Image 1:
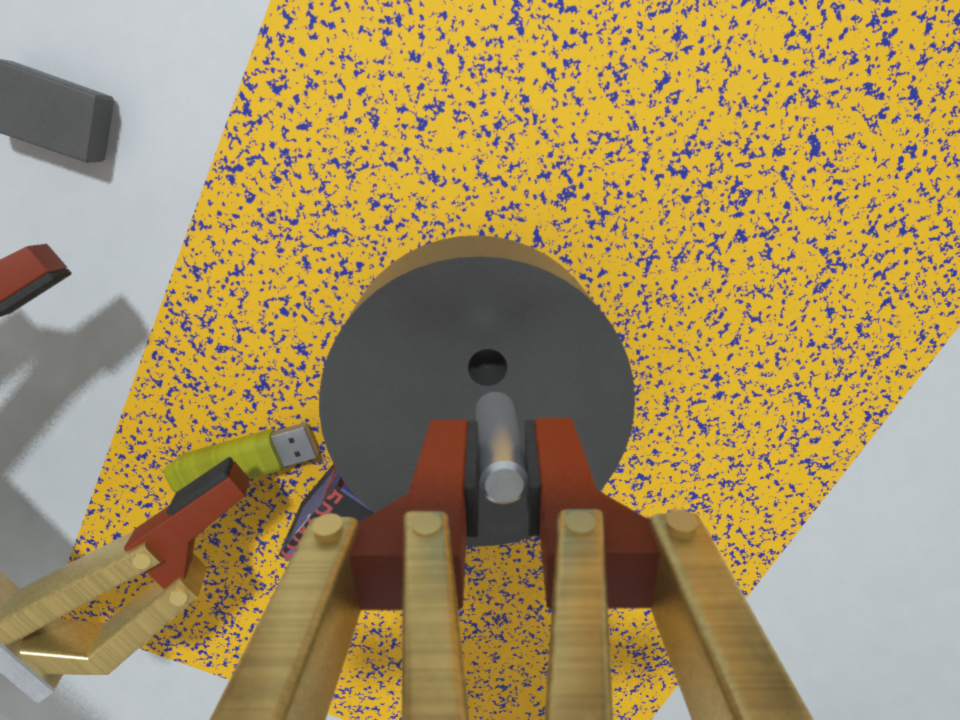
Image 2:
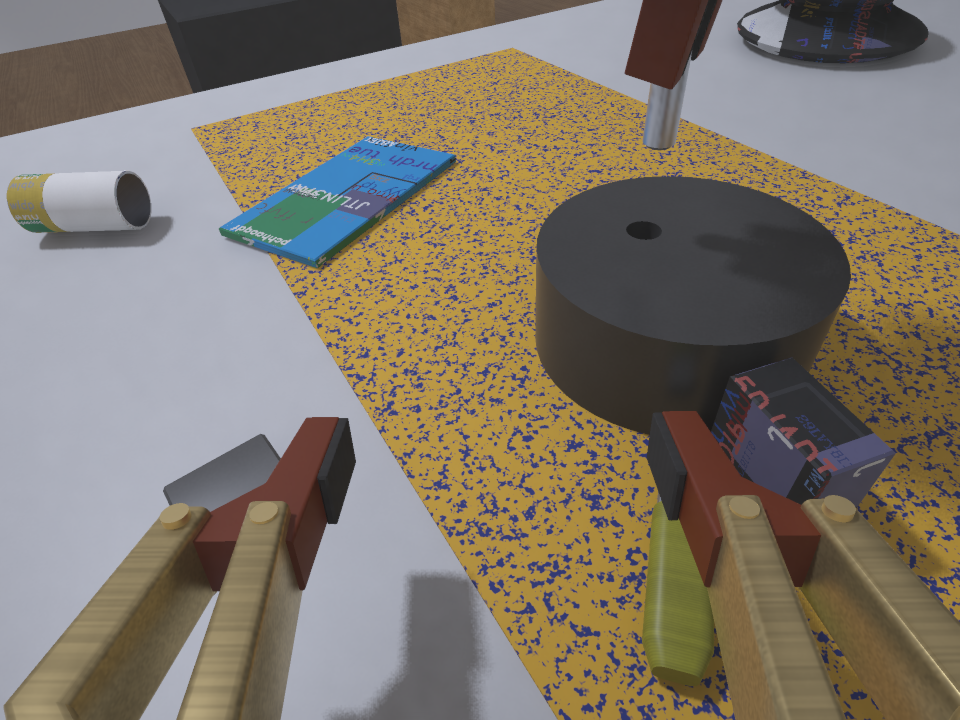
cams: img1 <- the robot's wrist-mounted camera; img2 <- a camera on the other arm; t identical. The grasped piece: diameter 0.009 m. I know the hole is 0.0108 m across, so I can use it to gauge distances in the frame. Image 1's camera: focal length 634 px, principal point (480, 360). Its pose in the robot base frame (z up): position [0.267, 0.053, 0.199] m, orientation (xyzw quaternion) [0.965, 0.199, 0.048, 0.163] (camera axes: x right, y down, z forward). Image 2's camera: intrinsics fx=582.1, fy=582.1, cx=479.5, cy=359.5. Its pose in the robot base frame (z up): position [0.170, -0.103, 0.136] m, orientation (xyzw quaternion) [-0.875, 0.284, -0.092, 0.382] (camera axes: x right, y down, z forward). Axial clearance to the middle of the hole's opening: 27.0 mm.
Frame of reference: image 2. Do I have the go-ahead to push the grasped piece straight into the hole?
Yes. It's lined up and straight, so slide it straight in.
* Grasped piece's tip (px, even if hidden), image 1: (494, 408)
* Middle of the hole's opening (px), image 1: (487, 367)
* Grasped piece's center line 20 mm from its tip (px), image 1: (499, 448)
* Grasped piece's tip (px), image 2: (658, 144)
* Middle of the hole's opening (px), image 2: (643, 230)
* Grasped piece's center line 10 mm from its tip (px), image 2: (664, 108)
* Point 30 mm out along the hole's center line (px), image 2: (659, 134)
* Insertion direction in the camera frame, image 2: [0.06, 0.72, 0.69]
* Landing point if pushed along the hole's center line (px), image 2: (644, 229)
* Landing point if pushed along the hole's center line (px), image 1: (489, 367)
